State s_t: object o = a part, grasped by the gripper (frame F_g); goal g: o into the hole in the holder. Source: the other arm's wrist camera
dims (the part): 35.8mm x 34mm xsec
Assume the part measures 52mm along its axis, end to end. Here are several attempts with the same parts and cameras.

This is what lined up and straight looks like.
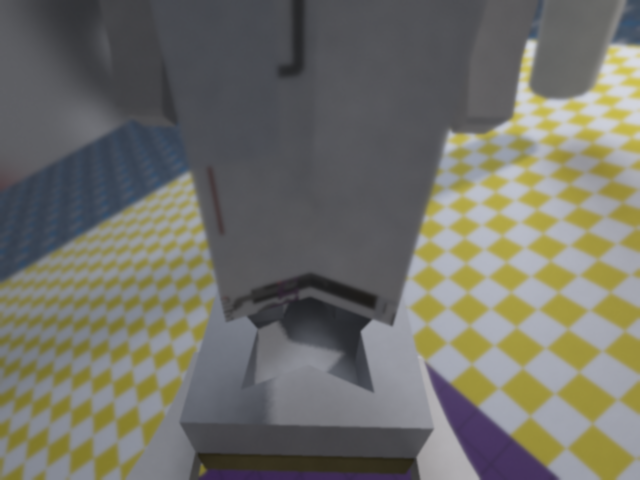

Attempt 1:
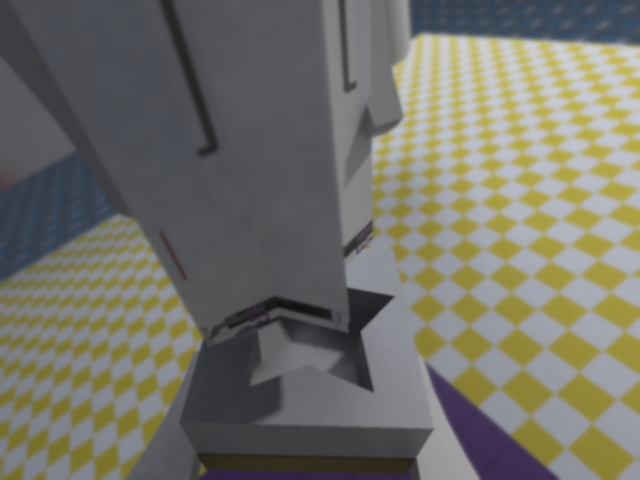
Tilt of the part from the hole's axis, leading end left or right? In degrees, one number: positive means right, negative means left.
+8
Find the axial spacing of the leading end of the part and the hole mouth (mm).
9 mm

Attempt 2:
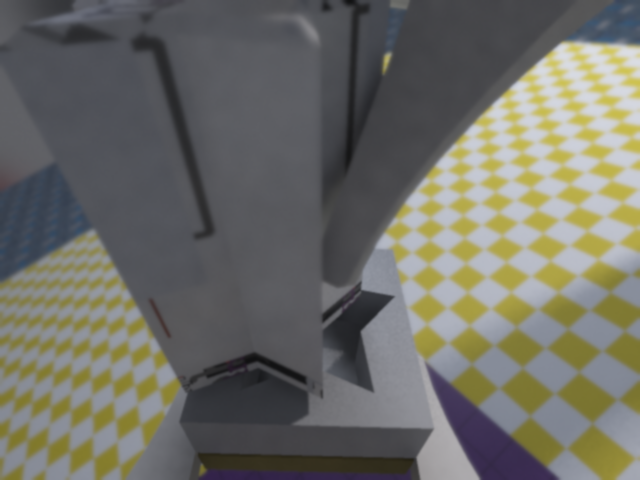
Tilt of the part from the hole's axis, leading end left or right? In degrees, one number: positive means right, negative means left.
+3
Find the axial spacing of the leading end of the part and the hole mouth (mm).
1 mm

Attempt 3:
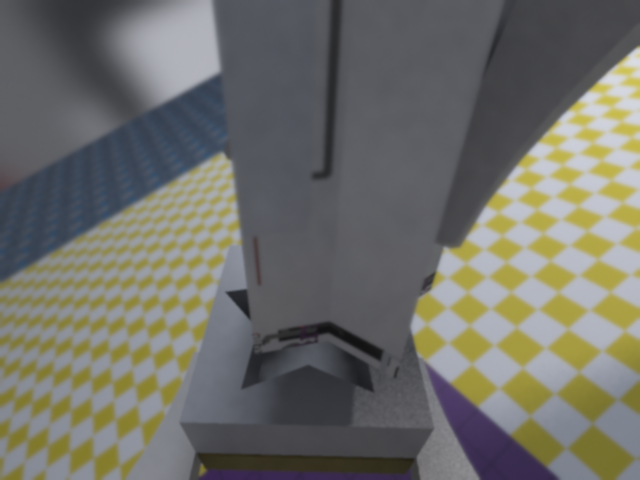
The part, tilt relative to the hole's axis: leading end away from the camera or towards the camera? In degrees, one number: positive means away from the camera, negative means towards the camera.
-5
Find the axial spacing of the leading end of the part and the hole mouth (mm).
5 mm

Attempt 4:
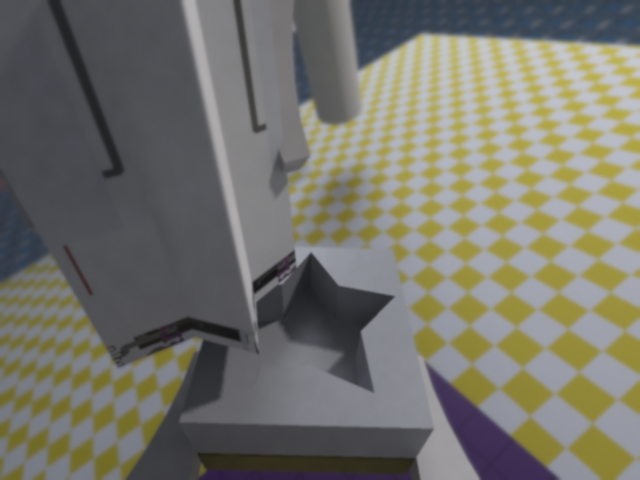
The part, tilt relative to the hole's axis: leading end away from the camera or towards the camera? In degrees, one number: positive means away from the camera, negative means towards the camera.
-8
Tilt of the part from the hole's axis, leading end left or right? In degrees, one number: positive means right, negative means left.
+3
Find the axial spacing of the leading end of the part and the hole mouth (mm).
3 mm

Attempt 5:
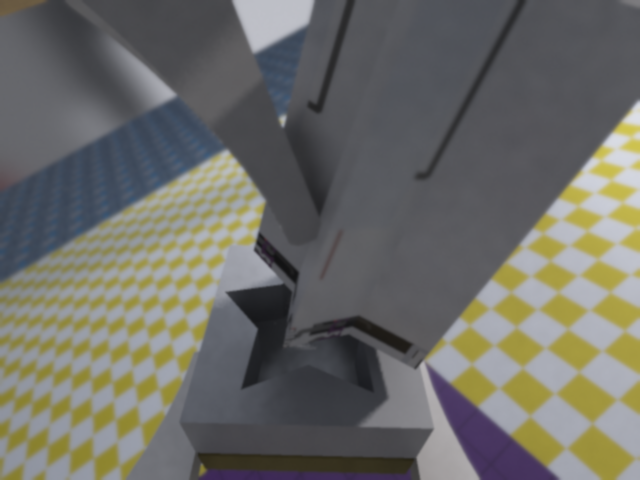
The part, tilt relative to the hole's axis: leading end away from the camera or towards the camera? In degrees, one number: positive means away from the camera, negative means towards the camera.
-5
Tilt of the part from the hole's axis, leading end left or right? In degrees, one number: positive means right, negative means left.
-15
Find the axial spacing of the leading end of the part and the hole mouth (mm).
6 mm

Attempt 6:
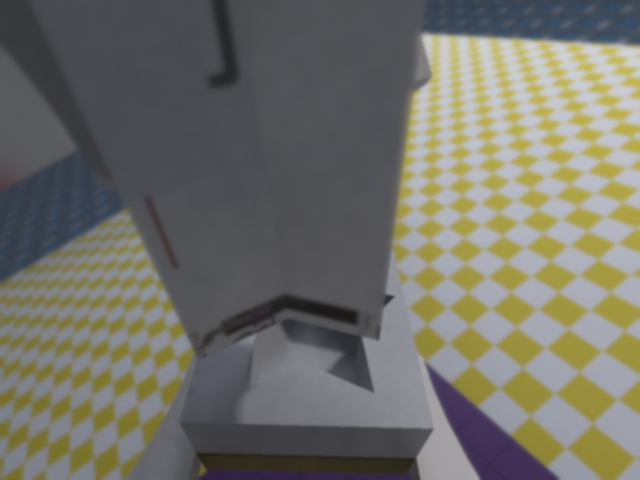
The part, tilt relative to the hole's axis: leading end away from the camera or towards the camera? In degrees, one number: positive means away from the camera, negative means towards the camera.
-1
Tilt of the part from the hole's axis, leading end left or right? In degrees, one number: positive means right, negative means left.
+4
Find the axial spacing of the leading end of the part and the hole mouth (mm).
18 mm

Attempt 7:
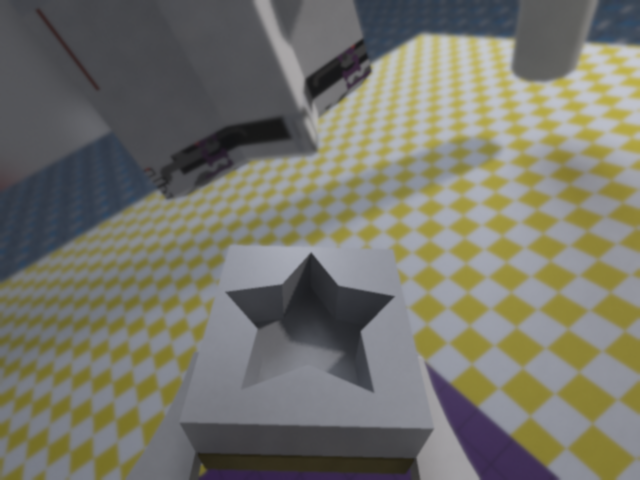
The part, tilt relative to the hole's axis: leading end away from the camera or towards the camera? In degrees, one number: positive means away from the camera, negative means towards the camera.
-3
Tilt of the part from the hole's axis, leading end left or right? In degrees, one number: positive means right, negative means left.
+23
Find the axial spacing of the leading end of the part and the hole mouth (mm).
33 mm
